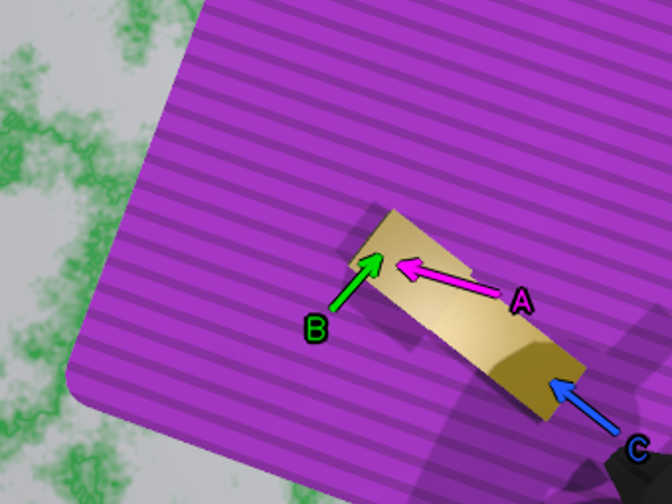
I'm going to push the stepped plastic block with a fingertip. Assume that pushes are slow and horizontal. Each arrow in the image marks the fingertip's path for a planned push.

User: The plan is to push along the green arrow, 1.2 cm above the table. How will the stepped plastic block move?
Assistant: It slides, and turns clockwise by about 20° (seen from above).
